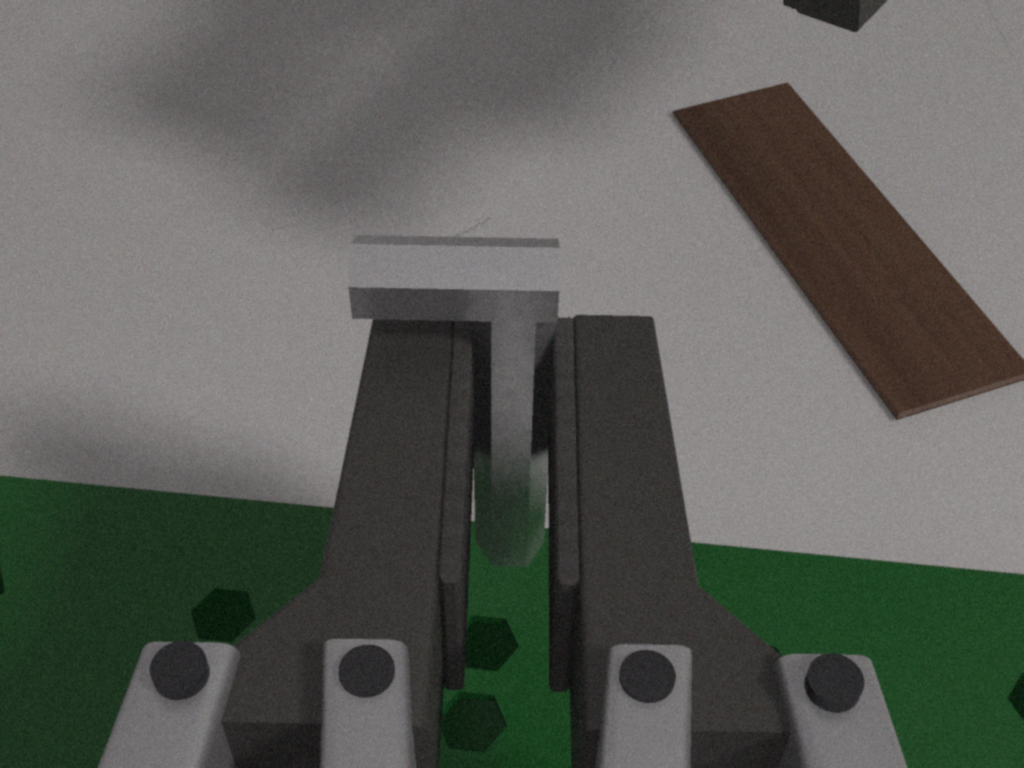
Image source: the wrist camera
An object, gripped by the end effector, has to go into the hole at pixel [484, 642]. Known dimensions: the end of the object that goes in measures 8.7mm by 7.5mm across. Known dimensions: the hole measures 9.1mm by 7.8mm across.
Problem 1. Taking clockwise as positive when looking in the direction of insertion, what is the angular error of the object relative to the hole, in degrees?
-7°
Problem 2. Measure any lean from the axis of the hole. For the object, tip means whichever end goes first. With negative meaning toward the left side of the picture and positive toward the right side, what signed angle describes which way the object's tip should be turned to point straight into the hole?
+2°
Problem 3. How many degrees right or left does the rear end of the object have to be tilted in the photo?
2° left.
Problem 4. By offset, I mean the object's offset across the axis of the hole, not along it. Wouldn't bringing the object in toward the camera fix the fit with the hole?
Yes
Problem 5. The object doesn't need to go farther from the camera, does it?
No, it doesn't.
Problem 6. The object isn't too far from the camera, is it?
Yes, it is.
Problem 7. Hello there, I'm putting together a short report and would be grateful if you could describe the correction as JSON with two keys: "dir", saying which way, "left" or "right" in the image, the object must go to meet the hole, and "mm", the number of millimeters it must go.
{"dir": "left", "mm": 4.0}
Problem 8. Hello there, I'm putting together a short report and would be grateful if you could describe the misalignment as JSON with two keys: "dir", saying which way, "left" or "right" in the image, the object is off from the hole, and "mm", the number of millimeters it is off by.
{"dir": "right", "mm": 4.0}
